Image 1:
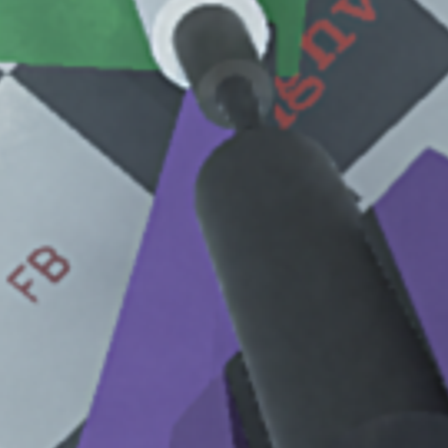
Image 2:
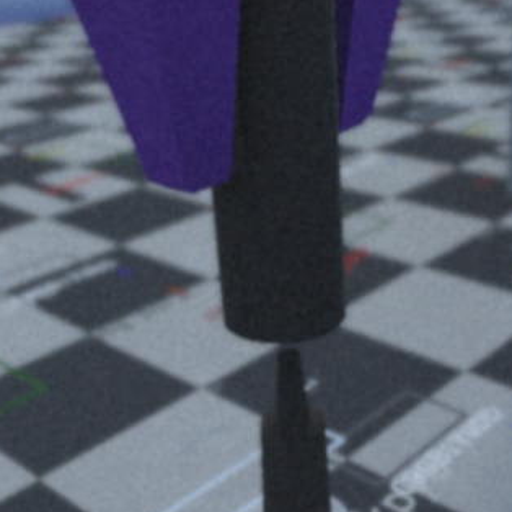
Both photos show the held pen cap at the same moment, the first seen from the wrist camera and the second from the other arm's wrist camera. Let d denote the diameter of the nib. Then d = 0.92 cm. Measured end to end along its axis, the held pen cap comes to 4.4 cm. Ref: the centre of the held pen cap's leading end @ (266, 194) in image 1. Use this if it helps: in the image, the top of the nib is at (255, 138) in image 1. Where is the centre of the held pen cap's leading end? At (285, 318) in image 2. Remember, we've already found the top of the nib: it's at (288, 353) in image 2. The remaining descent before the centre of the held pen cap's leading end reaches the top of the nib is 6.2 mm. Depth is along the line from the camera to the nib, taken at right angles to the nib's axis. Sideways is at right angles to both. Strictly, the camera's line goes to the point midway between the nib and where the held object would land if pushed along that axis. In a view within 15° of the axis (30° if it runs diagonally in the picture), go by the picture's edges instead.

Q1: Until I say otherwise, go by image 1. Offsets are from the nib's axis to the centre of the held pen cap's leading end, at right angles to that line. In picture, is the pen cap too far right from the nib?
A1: No

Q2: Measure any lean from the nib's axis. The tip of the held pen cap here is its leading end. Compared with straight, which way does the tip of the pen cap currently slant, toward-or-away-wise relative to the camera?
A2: Away from the camera

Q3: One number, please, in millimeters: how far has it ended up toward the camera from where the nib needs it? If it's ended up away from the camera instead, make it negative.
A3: -2 mm
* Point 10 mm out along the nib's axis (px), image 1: (278, 188)
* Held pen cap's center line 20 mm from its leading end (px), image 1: (317, 307)
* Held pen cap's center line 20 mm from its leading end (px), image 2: (273, 149)
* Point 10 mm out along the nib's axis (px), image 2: (284, 278)
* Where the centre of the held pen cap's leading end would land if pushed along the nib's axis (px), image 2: (287, 364)
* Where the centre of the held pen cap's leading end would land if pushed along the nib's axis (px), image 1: (252, 162)
